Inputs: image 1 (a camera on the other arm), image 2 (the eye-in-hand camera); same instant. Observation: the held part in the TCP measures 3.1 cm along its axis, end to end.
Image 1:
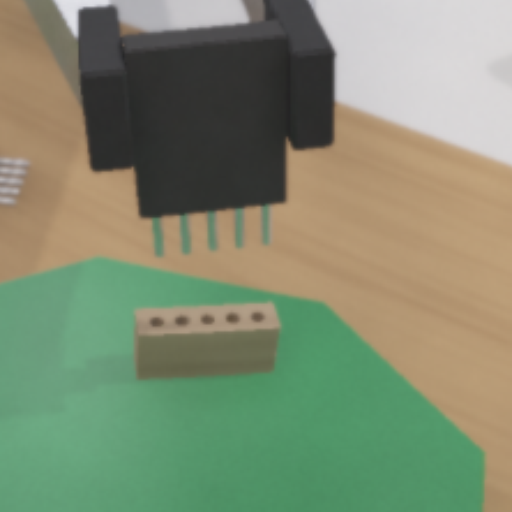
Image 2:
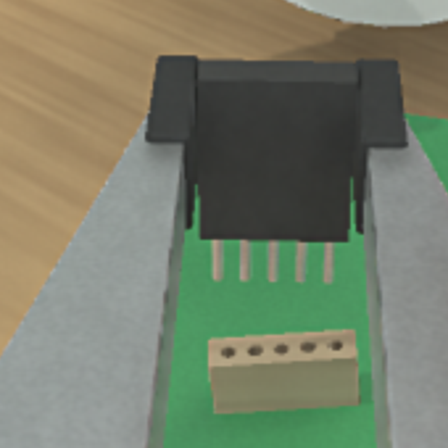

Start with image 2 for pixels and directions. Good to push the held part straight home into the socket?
Not yet. Tilt the held part's top 6.3 degrees left, pivoting on its tip. Then slide it straight in.
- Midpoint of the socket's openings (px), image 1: (207, 318)
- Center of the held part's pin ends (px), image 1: (213, 248)
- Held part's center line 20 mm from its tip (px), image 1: (207, 116)
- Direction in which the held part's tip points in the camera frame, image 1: [0.05, 0.89, 0.45]
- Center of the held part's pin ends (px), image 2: (273, 278)
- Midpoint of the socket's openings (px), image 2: (281, 348)
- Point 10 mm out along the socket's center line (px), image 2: (274, 289)
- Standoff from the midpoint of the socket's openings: 11.9 mm
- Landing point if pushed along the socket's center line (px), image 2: (281, 349)
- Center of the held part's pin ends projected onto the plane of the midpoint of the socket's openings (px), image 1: (207, 317)
